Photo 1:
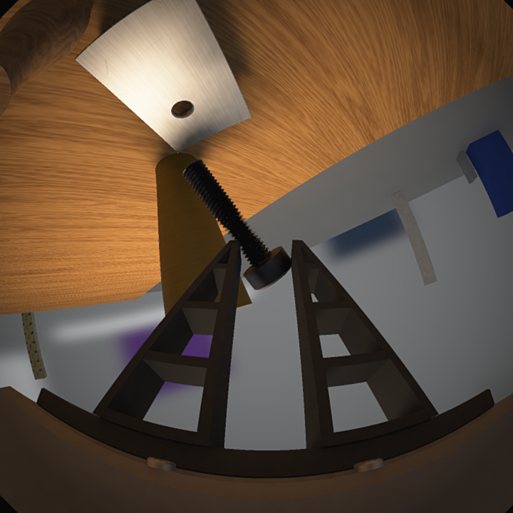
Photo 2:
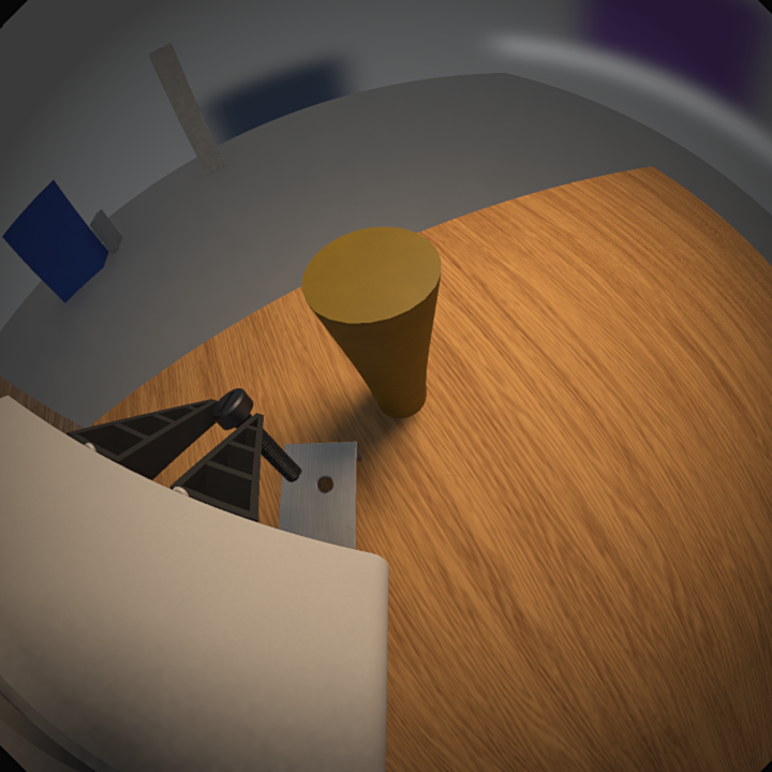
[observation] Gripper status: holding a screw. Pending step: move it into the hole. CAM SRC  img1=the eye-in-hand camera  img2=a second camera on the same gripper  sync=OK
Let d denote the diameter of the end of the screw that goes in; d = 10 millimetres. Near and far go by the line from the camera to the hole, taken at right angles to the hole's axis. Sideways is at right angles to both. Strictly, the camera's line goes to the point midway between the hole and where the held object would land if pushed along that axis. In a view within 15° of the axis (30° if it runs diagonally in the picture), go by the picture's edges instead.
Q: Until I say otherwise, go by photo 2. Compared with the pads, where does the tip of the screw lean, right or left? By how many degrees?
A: right, 36 degrees
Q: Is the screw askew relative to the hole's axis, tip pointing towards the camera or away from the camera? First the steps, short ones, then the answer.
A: Tip at [294, 475]
50 mm back along its center line: [233, 409]
If it were straight, that would be at [245, 446]
The difference has a component of 37.5 px away from the camera
At about 1.84 px/mm, that's 37.5 / 1.84 = 20.4 mm
Its rear end leans asin(20.4 / 50) = 24° that way, so its tip points towards the camera
=> towards
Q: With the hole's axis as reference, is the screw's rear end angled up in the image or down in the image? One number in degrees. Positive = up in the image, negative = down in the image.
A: +12
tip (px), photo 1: [191, 167]
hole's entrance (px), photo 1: [182, 109]
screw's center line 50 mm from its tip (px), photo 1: [266, 266]
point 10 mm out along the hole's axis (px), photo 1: [184, 120]
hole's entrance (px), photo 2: [324, 484]
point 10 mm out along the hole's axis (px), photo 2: [319, 481]
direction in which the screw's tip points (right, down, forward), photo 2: [0.38, 0.72, 0.58]
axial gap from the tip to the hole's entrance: 45.8 mm
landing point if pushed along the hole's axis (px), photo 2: [322, 490]
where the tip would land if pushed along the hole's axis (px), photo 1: [180, 103]
